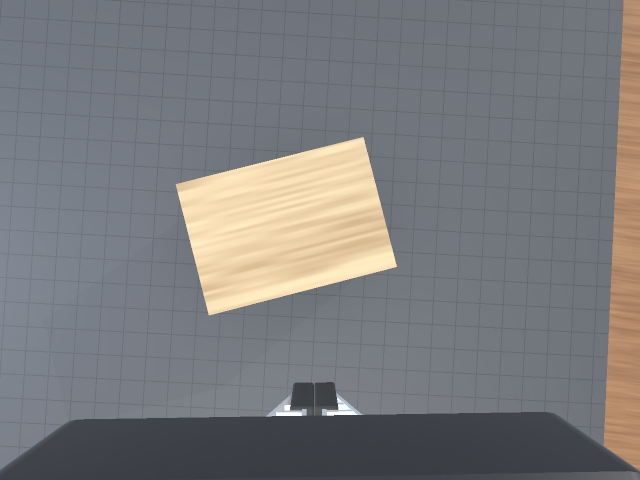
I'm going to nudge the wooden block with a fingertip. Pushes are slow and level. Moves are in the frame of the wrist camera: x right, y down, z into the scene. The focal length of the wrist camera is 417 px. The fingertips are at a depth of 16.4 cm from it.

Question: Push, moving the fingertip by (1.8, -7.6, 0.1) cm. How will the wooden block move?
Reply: It slides, and turns counterclockwise by about 40° (seen from above).

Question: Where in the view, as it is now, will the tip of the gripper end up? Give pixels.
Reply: (359, 197)

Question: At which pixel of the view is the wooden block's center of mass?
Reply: (290, 228)

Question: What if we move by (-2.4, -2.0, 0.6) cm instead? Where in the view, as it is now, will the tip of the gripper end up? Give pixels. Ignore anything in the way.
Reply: (256, 335)

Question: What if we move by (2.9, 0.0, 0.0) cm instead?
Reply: (386, 391)
